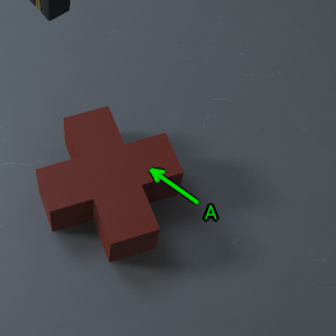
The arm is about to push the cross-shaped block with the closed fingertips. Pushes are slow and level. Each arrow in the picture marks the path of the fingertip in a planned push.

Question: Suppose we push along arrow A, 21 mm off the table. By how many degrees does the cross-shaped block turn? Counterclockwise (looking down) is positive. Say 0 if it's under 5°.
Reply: 20
